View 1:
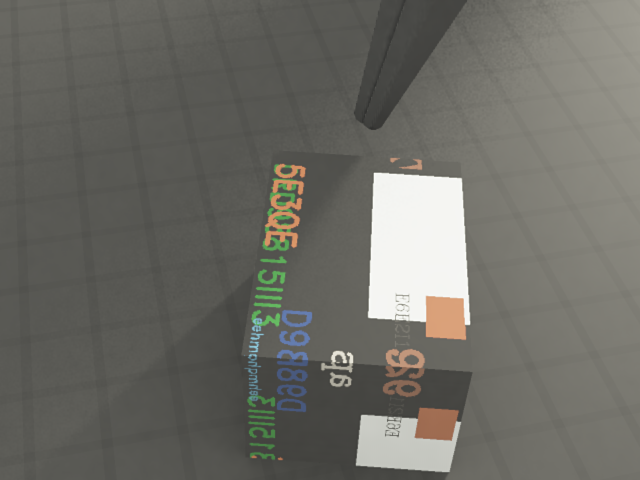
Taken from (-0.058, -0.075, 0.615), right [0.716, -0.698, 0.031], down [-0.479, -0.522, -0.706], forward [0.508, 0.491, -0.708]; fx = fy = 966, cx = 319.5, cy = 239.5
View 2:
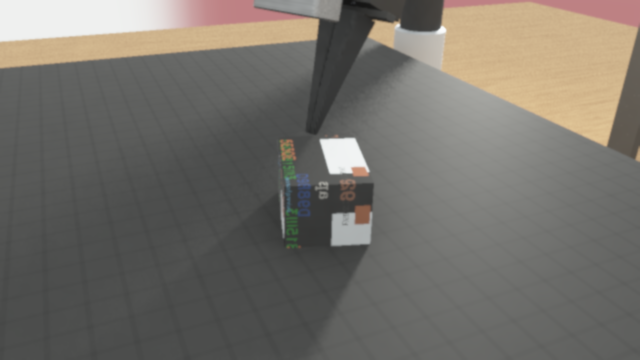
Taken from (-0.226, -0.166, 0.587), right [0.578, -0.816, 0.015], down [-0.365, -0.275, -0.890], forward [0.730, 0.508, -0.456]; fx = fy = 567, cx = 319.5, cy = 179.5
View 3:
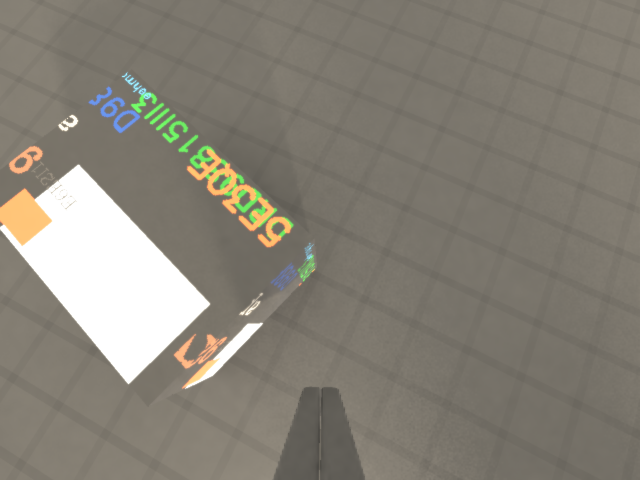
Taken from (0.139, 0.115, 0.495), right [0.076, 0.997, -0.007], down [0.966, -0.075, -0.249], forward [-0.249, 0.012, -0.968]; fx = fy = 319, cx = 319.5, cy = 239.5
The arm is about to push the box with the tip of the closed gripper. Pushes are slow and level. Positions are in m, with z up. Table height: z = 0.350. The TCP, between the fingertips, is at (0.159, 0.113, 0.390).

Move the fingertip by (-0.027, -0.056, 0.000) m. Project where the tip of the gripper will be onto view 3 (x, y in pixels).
(140, 314)

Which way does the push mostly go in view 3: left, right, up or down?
left

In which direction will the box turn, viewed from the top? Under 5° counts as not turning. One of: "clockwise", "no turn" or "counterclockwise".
clockwise

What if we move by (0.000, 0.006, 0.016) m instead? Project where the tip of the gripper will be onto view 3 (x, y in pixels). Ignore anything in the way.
(345, 405)

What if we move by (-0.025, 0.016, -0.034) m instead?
(354, 308)

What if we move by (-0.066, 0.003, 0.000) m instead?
(314, 191)

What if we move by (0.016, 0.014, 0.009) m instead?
(377, 462)

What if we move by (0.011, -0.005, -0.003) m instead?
(307, 430)
